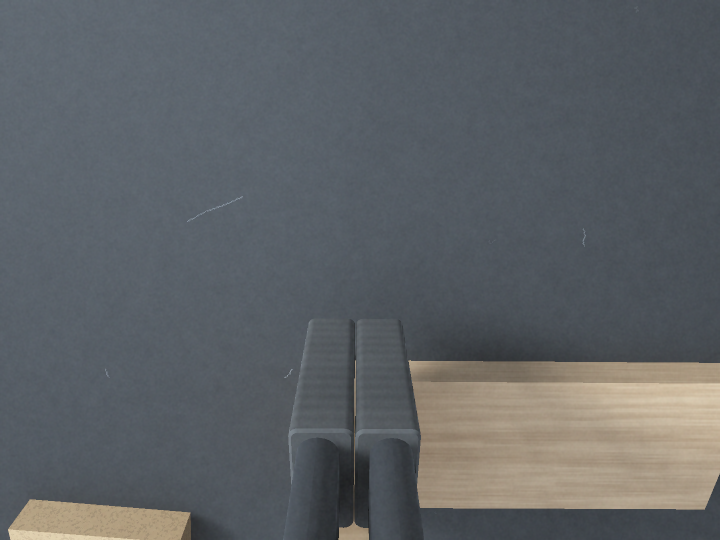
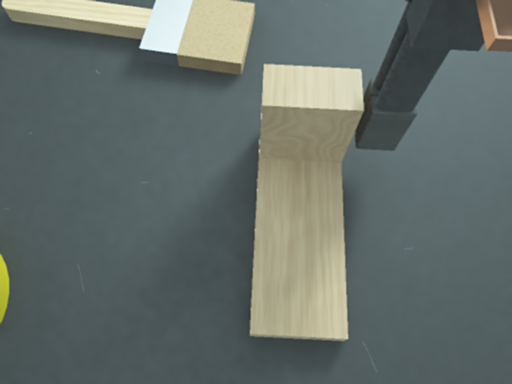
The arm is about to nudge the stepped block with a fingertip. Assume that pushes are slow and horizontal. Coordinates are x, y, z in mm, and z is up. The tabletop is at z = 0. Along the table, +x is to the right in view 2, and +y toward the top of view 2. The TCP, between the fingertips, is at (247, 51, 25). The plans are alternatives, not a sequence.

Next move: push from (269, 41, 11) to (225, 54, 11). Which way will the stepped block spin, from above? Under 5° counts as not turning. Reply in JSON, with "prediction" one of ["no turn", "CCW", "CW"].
{"prediction": "CCW"}

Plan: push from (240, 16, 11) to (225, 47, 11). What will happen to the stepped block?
It slides, and turns counterclockwise by about 20° (seen from above).

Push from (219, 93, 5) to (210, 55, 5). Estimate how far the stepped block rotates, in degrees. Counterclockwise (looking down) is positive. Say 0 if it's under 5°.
0

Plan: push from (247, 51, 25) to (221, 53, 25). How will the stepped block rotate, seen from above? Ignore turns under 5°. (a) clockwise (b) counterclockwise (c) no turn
b

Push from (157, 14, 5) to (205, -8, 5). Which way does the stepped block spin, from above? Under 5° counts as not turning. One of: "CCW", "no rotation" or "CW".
CCW

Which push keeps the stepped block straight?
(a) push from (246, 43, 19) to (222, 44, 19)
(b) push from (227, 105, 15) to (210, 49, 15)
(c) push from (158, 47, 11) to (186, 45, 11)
(b)

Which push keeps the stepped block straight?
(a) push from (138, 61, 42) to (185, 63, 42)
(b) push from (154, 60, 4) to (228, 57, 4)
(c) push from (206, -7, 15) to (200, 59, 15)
(c)

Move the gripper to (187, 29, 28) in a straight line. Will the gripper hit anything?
Yes.

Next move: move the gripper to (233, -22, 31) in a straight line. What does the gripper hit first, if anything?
Nothing

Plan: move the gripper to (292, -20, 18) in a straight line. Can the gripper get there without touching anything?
Yes
